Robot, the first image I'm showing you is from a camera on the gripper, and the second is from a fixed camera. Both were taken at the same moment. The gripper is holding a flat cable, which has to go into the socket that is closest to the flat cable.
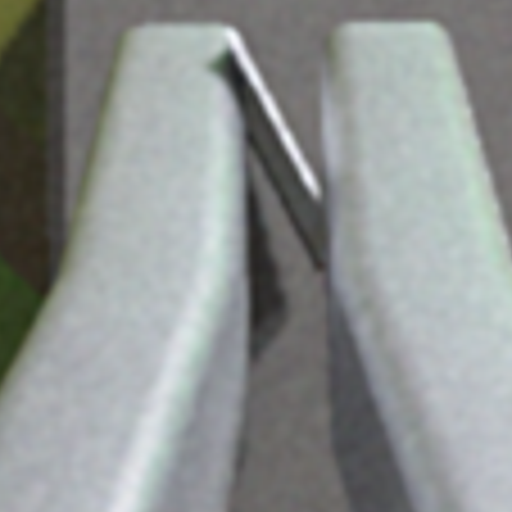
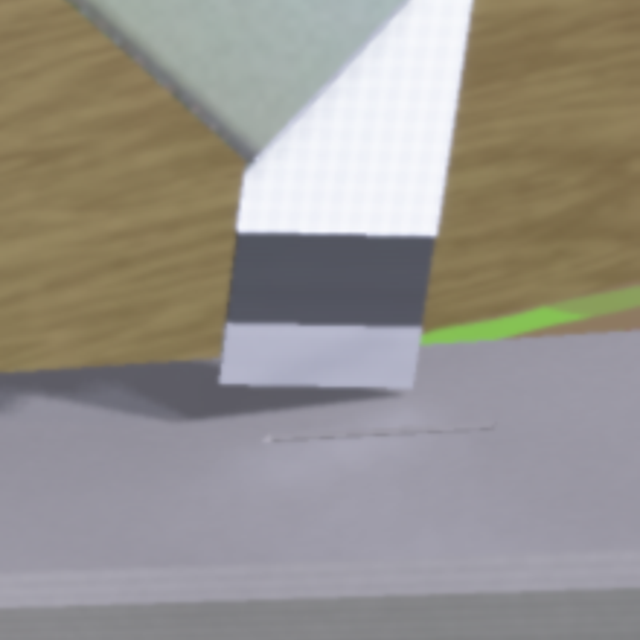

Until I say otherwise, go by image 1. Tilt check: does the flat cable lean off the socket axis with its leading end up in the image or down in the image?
down
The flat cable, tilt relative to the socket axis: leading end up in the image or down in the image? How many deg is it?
12.2° down
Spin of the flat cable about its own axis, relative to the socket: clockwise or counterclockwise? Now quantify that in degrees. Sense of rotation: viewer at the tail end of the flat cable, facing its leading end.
27.0° counterclockwise
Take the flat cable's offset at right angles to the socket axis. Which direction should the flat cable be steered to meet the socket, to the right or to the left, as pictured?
It should be steered to the right.
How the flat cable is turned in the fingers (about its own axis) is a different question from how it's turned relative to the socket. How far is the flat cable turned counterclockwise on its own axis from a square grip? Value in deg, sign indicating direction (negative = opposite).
27.0
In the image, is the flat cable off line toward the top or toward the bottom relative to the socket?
Toward the bottom
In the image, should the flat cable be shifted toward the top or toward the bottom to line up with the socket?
Toward the top
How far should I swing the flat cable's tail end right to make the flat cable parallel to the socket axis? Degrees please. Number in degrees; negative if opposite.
0.7
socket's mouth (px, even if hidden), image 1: (354, 137)
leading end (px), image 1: (281, 203)
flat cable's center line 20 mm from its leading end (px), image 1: (280, 164)
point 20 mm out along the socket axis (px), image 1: (370, 149)
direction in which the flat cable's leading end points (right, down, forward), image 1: [0.01, 0.28, 0.96]
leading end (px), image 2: (315, 385)
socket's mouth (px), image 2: (377, 432)
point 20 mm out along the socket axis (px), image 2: (352, 111)
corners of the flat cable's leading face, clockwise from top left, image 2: (218, 382), (409, 386), (411, 388), (220, 384)
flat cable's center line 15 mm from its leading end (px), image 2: (347, 153)
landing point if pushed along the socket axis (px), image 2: (317, 412)
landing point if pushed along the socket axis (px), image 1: (281, 202)
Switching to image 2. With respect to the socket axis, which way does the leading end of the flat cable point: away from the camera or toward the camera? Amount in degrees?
2.2° away
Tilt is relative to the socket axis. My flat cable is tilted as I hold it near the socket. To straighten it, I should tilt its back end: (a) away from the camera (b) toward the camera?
a
